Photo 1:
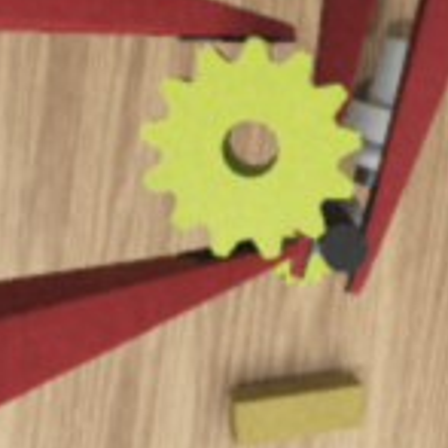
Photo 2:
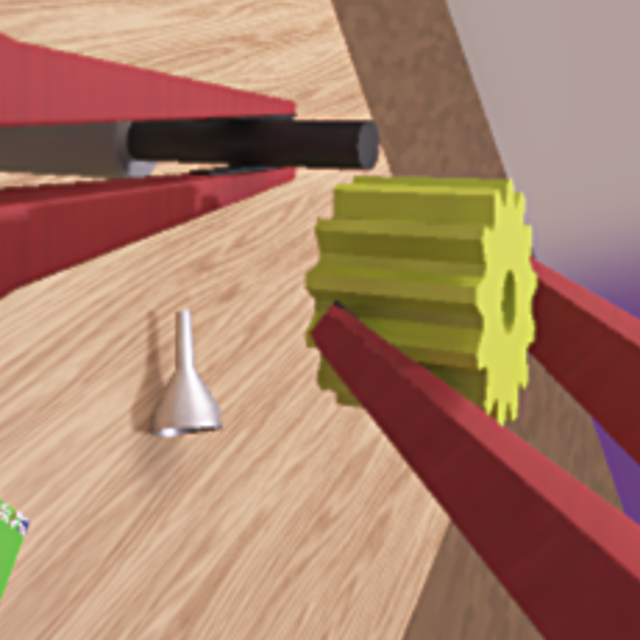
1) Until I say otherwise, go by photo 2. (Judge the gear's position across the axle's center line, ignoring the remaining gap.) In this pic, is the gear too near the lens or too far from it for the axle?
Too near

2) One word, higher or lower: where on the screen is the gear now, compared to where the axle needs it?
lower

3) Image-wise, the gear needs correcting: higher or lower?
Higher

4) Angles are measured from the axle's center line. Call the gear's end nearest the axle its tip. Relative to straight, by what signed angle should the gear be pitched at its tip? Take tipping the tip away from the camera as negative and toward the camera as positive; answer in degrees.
-3°

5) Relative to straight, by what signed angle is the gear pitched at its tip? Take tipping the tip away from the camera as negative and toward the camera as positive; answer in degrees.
+3°
